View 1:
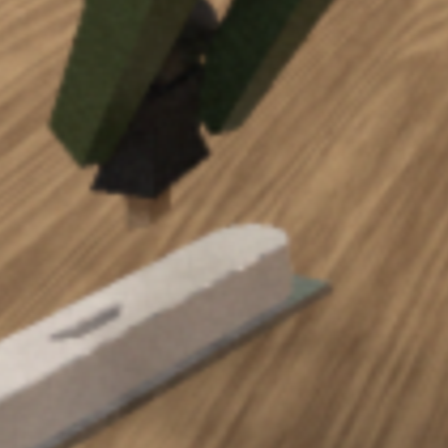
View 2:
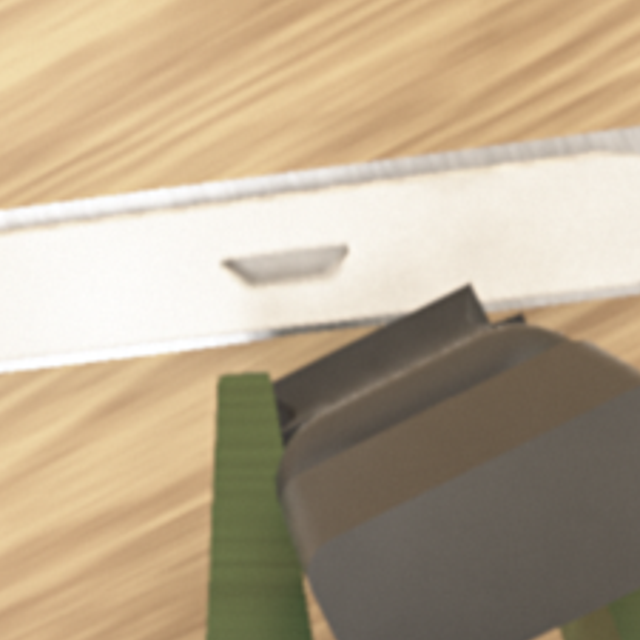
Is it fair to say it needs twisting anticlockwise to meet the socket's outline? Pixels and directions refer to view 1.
No

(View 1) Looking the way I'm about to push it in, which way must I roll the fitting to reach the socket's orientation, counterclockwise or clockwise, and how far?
Clockwise, 19°.

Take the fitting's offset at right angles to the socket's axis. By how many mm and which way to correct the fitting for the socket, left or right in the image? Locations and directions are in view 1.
13.2 mm left

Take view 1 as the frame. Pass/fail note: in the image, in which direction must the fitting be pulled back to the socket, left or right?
Left

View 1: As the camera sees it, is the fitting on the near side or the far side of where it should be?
the near side

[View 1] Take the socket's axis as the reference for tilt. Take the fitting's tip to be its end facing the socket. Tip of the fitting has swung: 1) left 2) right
1

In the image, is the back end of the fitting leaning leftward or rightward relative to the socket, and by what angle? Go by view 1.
Rightward, 7°
